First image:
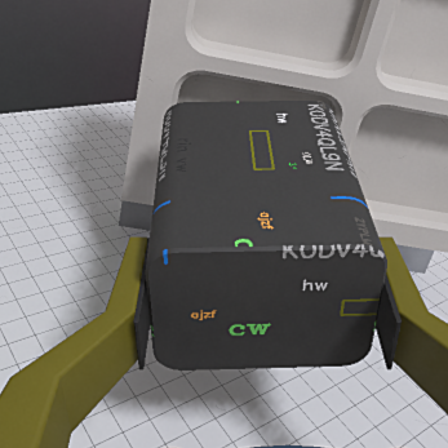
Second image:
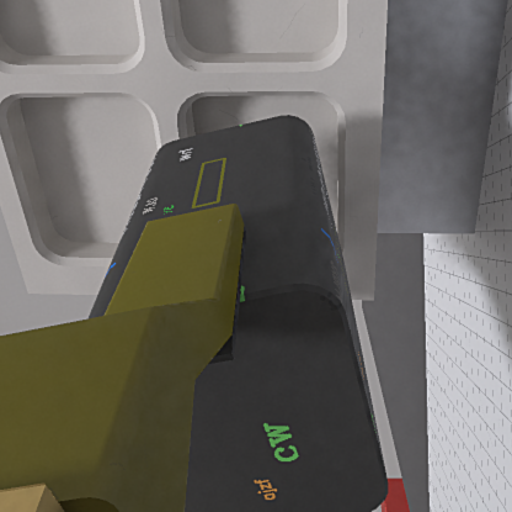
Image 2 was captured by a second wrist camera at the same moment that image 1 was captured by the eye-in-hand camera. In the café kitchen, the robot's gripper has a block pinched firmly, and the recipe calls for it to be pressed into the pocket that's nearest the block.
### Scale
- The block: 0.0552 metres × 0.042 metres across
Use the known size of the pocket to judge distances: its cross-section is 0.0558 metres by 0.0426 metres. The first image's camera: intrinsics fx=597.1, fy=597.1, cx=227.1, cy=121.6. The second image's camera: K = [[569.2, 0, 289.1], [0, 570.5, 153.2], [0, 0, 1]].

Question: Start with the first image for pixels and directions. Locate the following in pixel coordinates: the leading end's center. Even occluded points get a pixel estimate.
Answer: (248, 154)
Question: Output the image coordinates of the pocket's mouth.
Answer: (250, 141)
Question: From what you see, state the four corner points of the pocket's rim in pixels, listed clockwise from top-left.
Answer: (182, 72), (342, 101), (310, 203), (163, 179)
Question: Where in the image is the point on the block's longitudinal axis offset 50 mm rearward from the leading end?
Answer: (259, 262)
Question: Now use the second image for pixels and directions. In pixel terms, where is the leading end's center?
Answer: (254, 218)
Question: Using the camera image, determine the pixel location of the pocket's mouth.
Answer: (264, 187)
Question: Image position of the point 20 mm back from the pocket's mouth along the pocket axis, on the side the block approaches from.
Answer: (256, 227)
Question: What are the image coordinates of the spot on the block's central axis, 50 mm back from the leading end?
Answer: (248, 356)
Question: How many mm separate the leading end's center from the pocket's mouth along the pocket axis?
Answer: 13.2 mm
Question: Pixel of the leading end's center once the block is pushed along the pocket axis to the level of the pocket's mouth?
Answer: (259, 192)
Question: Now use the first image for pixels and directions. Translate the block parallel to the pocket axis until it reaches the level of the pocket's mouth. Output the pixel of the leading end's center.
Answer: (246, 137)
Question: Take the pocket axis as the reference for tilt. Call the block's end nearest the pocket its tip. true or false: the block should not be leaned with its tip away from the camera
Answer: false
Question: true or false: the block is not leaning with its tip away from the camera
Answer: true
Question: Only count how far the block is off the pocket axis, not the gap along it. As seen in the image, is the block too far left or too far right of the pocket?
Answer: Too far left
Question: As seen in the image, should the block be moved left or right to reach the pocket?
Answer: Right
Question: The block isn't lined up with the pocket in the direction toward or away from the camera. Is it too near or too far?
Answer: Too near
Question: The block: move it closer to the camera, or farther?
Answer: Farther
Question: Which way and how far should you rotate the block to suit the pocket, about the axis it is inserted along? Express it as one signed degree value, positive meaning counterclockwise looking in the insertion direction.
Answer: -11°
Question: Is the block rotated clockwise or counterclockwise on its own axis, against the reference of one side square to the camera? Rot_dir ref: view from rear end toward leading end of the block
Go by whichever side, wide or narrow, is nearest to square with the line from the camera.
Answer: Clockwise
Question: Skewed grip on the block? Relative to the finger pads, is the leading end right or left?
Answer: Left
